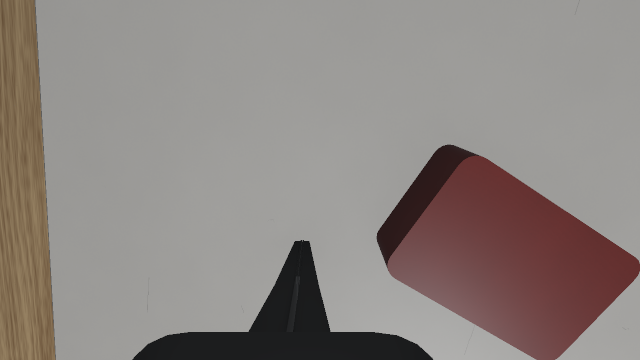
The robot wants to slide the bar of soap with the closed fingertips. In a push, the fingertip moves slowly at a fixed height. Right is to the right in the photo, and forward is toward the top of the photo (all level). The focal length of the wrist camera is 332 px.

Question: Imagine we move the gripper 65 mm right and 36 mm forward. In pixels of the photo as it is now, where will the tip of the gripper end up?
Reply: (443, 181)

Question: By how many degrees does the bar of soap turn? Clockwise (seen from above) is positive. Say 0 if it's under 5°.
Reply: 23
